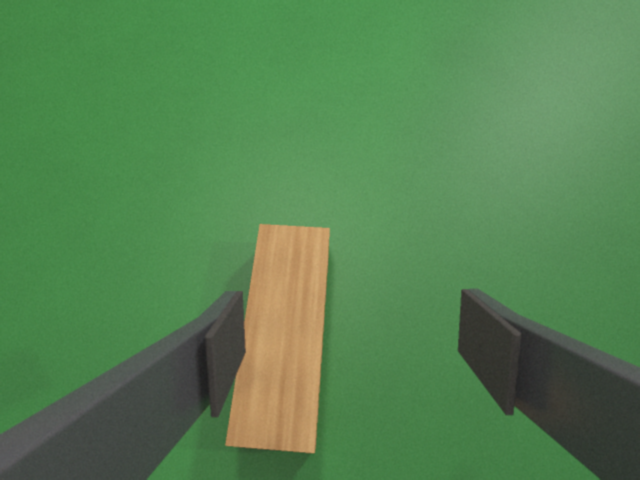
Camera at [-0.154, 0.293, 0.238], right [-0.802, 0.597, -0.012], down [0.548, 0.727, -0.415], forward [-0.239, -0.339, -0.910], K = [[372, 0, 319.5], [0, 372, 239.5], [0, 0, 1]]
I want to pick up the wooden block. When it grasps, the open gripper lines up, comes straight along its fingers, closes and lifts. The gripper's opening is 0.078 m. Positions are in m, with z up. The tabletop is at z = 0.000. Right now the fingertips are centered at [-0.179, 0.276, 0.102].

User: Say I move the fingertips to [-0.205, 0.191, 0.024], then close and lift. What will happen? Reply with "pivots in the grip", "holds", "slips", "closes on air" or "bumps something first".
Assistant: holds

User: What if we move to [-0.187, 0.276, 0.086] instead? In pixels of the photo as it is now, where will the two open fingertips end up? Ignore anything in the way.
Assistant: [269, 318] and [459, 317]

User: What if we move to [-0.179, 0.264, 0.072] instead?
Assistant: [243, 315] and [417, 313]

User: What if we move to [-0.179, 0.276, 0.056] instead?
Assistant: [263, 342] and [427, 341]

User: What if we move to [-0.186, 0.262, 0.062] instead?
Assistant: [258, 307] and [420, 306]
